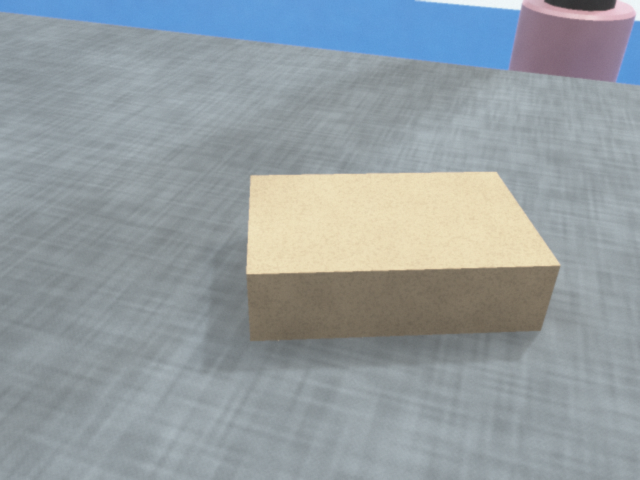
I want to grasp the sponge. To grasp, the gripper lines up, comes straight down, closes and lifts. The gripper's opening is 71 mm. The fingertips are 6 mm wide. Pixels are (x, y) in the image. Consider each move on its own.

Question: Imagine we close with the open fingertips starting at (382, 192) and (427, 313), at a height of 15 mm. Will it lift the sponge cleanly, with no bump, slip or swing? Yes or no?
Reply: Yes

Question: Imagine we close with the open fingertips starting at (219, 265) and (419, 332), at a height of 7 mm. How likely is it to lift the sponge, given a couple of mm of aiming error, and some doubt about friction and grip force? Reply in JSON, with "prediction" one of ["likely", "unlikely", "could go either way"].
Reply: {"prediction": "unlikely"}

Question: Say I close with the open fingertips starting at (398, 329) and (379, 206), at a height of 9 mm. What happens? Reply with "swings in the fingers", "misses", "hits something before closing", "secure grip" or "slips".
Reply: secure grip

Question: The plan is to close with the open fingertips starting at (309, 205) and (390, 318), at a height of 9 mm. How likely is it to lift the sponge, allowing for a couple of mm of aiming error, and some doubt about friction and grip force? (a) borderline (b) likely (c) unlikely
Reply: a

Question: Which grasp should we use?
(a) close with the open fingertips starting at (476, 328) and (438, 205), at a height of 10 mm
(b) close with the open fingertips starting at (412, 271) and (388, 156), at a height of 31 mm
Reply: (a)

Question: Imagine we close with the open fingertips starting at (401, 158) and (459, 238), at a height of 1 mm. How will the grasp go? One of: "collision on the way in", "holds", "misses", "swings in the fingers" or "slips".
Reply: collision on the way in

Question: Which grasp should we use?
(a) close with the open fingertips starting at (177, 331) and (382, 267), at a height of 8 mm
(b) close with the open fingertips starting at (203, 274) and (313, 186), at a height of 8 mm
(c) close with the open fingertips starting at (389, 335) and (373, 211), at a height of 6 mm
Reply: (c)

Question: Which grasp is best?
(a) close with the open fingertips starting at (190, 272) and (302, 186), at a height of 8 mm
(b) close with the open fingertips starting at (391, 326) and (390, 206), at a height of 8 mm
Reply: (b)

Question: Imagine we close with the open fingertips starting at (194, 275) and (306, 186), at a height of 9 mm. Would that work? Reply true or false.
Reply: false
